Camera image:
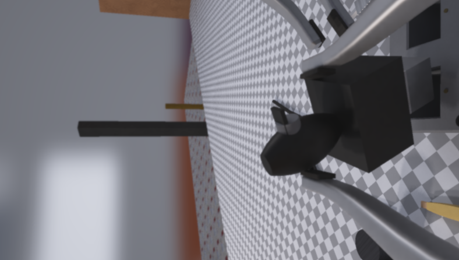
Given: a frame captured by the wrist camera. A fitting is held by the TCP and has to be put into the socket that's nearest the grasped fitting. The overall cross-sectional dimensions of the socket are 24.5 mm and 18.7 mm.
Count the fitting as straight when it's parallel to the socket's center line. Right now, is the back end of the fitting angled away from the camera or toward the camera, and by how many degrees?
Toward the camera, 6 degrees
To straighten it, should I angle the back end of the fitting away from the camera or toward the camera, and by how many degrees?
Away from the camera, 6 degrees
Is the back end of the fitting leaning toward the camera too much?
Yes
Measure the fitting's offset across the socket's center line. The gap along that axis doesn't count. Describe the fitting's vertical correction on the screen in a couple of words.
Move it down
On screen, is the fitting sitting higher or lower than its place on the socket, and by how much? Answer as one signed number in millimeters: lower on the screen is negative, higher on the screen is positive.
+9.0 mm
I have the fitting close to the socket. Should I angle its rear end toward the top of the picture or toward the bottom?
Top
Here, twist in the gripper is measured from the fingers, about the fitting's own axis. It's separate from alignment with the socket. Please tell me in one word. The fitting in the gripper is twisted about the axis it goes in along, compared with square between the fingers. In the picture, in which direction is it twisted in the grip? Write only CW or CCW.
CW
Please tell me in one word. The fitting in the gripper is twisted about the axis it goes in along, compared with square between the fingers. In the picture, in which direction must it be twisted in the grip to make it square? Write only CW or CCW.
CCW
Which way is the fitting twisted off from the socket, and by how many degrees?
Clockwise, 16°
